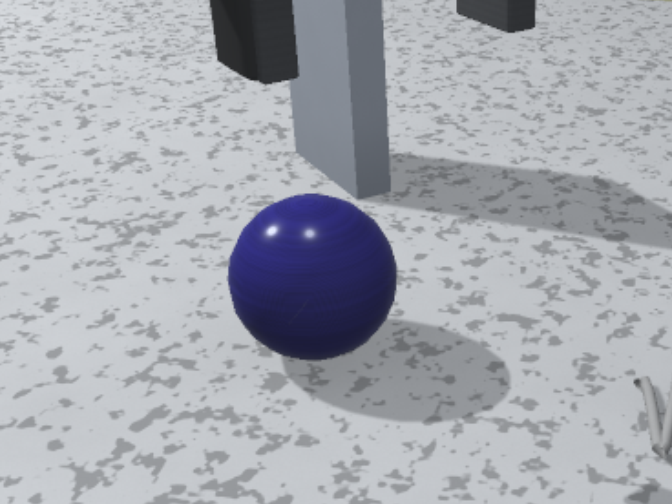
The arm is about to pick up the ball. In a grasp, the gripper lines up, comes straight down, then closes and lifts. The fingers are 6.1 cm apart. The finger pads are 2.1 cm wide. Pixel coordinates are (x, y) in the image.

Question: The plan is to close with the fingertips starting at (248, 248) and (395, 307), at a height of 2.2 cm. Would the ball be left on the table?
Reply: No.
